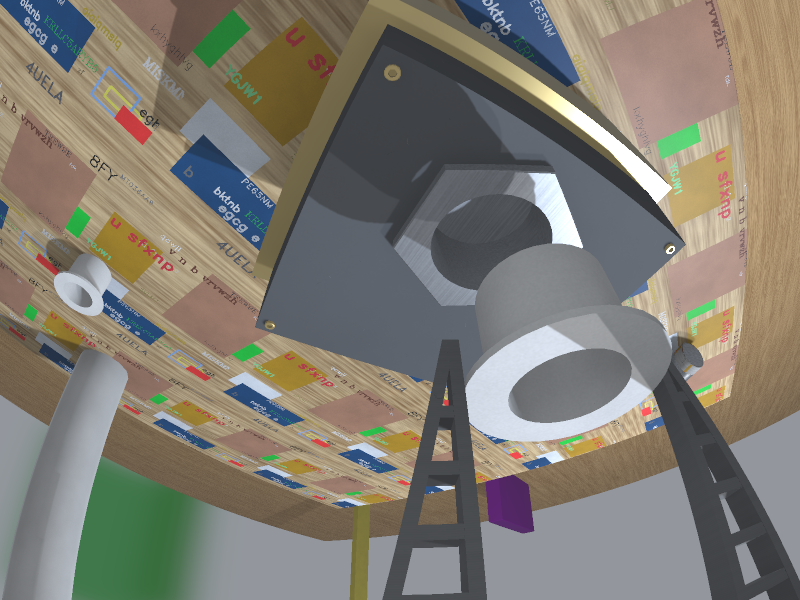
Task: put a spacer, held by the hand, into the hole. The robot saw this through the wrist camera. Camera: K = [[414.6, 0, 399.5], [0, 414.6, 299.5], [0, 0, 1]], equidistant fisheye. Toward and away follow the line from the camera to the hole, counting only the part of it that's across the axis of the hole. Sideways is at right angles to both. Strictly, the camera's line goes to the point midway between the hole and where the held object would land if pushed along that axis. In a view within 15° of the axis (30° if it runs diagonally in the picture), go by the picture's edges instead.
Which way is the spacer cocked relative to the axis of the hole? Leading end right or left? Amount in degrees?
Left, 2°

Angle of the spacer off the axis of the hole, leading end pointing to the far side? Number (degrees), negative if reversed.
+2

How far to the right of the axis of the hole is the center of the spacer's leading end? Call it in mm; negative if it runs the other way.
+10.1

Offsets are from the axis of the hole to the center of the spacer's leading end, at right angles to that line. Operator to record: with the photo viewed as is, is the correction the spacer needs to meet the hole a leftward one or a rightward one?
Leftward

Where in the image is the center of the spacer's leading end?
(541, 298)

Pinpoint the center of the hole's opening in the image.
(492, 246)

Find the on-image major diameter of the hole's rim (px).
123 px

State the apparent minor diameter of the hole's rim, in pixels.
94 px

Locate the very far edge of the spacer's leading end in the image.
(550, 339)

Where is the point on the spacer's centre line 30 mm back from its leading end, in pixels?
(570, 388)

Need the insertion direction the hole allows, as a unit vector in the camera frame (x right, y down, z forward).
[0.01, -0.73, 0.69]

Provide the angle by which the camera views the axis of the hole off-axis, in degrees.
41°

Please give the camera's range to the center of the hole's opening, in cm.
13.4 cm

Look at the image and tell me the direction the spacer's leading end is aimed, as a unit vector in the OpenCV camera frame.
[-0.01, -0.69, 0.72]

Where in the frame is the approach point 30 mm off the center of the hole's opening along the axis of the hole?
(509, 318)

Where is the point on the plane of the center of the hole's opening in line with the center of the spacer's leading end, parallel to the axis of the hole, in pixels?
(524, 242)

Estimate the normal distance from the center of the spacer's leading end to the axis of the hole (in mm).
10.3 mm
